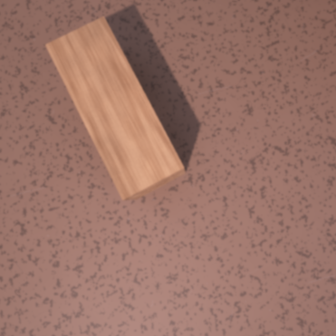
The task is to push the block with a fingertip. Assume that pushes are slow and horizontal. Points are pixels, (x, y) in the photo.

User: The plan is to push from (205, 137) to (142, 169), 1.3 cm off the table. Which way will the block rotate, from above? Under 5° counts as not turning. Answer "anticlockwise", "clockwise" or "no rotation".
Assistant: clockwise
